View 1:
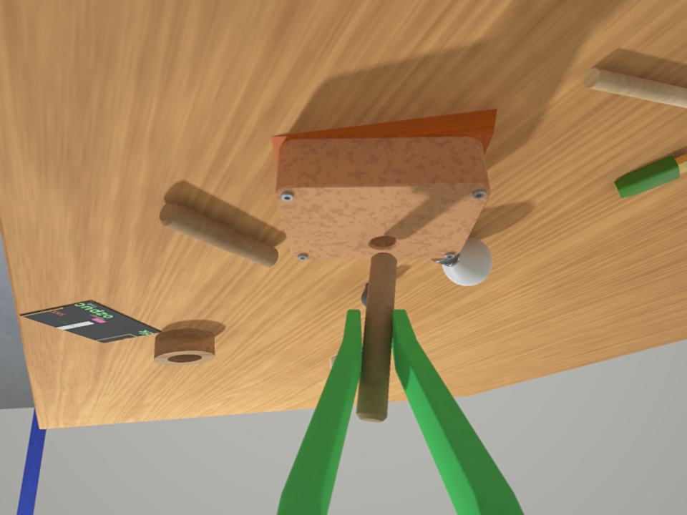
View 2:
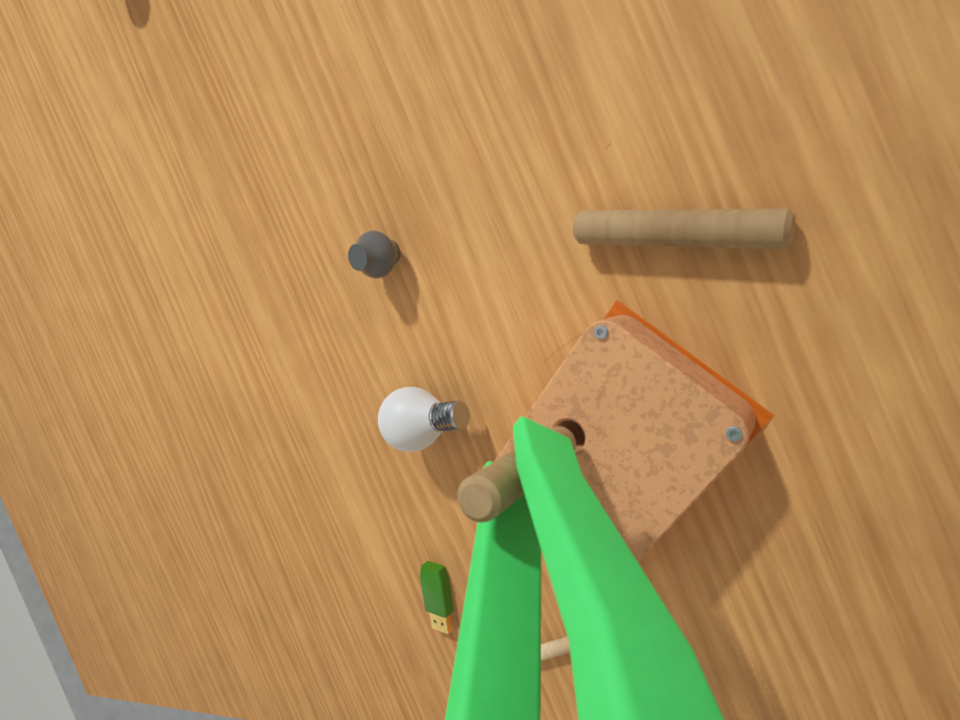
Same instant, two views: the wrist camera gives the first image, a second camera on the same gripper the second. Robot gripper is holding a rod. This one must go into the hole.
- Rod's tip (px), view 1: (384, 256)
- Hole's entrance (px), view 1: (383, 243)
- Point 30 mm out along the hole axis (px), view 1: (386, 302)
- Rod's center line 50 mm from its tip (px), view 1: (375, 361)
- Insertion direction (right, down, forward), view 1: [0.00, -0.90, 0.43]
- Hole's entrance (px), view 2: (568, 437)
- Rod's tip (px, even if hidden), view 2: (560, 442)
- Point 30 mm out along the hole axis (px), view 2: (534, 460)
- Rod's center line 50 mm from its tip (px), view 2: (510, 477)
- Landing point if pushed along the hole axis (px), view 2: (568, 437)
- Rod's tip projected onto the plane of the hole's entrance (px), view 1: (383, 243)
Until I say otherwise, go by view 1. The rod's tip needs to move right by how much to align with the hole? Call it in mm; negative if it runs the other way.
+0.1
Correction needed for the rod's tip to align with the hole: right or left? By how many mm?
Right, 0.1 mm
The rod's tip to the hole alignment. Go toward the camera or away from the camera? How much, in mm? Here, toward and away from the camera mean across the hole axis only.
Toward, 0.1 mm
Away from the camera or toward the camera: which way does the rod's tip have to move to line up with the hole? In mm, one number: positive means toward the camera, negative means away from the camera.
+0.1
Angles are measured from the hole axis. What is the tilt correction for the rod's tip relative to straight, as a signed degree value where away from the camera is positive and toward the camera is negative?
-3°
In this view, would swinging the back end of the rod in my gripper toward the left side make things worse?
Yes
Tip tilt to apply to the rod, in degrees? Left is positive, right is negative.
+6°
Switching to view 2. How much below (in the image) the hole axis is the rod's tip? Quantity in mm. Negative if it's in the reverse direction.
-0.1
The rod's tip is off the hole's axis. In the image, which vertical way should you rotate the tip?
Up
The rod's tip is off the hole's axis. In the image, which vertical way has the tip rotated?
Down
